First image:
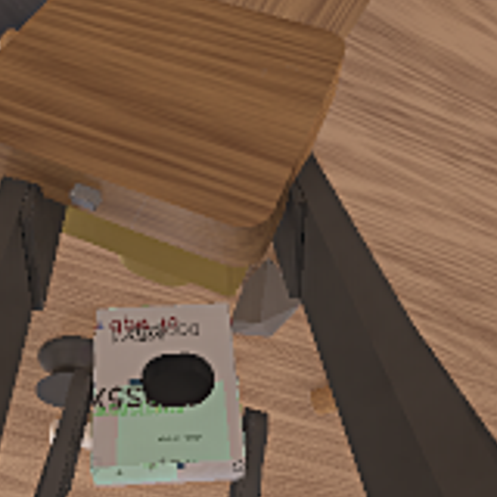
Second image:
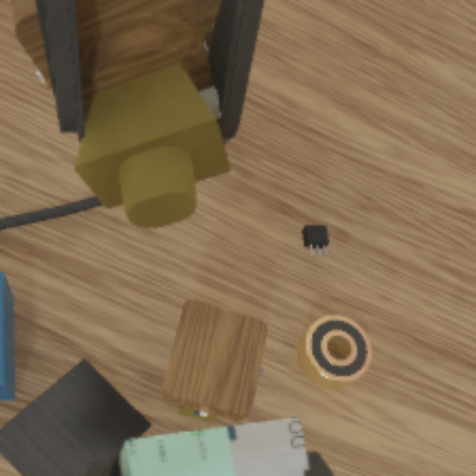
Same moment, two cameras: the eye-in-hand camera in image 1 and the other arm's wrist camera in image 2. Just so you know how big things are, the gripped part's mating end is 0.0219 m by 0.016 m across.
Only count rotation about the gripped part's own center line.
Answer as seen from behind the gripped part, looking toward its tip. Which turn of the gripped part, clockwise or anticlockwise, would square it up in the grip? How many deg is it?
27° anticlockwise
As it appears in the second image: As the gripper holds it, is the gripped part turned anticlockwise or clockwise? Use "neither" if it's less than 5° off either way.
anticlockwise
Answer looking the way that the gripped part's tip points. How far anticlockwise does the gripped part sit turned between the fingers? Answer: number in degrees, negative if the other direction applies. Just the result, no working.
-27
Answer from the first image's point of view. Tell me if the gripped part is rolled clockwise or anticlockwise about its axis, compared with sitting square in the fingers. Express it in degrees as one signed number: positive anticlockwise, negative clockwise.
-27
